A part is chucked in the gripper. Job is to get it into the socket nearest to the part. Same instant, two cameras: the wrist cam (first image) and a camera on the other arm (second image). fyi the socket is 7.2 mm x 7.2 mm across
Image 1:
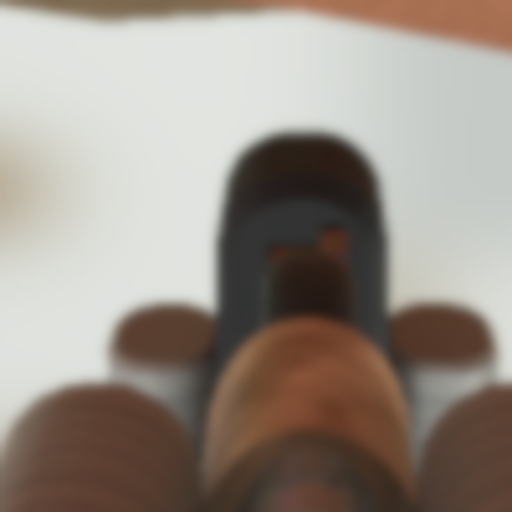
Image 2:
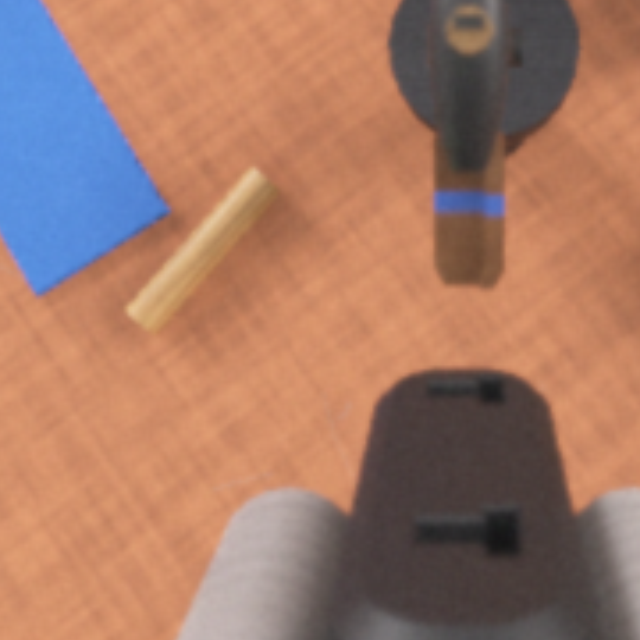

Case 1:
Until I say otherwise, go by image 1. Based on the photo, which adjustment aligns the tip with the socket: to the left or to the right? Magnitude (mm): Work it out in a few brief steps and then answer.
Tip at (308, 258), socket at (306, 263)
Gap along the axis ≈ 9.5 mm
Pushed straight in, it lands at (308, 223)
Its miss has a component of 2.0 px to the right
Scale that way ≈ 10.29 px/mm
Offset = 2.0 / 10.29 = 0.2 mm
Answer: Left, 0.2 mm
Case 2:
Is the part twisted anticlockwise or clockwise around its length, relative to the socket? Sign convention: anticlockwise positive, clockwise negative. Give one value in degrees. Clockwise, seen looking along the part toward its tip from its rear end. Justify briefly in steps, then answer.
Across its tip, its midline runs from (282, 258) to (334, 258)
Matched to the socket, that would run from (282, 258) to (334, 258)
So it's rolled about 0°
Answer: 0
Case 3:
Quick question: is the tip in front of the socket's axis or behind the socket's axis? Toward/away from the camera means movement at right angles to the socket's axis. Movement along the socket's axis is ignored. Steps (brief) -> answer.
Image 1: tip at (308, 258), socket at (306, 263)
Image 2: tip at (468, 283), socket at (466, 388)
Let g be the gap along the axis, d the offset away from image 1's camera, and s the offset to the right in image 1
s ≈ 0.2 mm
In image 1 it looks -0.4 mm out along the axis: 0.36 g + 0.93 d = -0.4
In image 2 it looks 10.3 mm out along the axis: 0.94 g - 0.34 d = 10.3
Solving: g = 9.5 mm, d = -4.1 mm
Answer: In front
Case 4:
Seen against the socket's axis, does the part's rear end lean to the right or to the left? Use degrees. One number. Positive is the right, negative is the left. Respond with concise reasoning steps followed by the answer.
Tip at (308, 258)
30 mm back along its center line: (308, 411)
If it were straight, that would be at (308, 411)
The difference has a component of 0.0 px to the right
At about 13.92 px/mm, that's 0.0 / 13.92 = 0.0 mm
Its rear end leans asin(0.0 / 30) = 0° that way
Answer: 0
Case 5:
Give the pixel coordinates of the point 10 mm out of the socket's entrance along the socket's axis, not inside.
(306, 303)
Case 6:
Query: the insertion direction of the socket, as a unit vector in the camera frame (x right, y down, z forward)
[0.00, -0.20, 0.98]
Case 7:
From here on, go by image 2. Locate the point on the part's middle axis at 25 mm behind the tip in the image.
(468, 28)
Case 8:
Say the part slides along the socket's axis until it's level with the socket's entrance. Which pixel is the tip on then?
(468, 374)
